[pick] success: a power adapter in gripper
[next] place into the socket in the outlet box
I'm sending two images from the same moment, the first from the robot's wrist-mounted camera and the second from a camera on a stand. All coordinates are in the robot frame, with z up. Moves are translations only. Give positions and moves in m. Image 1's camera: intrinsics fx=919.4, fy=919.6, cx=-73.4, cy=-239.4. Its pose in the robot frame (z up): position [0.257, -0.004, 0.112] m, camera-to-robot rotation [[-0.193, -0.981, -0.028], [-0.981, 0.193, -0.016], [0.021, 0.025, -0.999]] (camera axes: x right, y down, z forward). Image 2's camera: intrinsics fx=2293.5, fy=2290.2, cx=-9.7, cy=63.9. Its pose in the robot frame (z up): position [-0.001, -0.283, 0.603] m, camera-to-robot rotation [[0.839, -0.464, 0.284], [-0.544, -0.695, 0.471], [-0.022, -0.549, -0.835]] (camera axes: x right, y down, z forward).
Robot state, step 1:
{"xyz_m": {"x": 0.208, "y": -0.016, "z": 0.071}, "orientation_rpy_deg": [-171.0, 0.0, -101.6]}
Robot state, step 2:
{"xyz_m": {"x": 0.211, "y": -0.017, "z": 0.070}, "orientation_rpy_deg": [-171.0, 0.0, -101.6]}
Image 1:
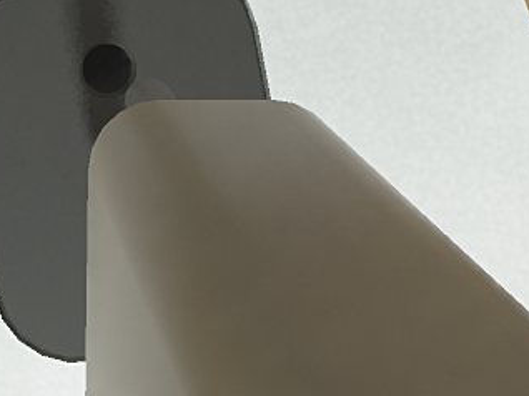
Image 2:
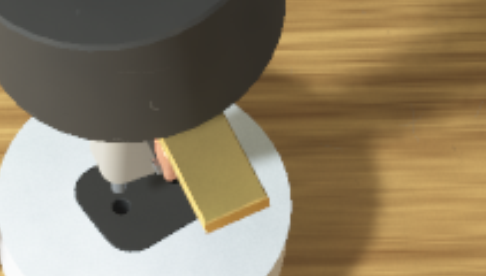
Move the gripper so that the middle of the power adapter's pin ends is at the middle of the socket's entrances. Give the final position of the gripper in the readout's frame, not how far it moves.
{"x": 0.211, "y": -0.017, "z": 0.062}

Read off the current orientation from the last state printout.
[-171.0, 0.0, -101.6]

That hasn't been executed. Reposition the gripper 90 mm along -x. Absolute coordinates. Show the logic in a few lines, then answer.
Now at {"x": 0.211, "y": -0.017, "z": 0.070}
Move by {"x": -0.090, "y": 0.000, "z": 0.000}
x: 0.211 - 0.090 = 0.121
y: -0.017 + 0.000 = -0.017
z: 0.070 + 0.000 = 0.070
So: {"x": 0.121, "y": -0.017, "z": 0.070}
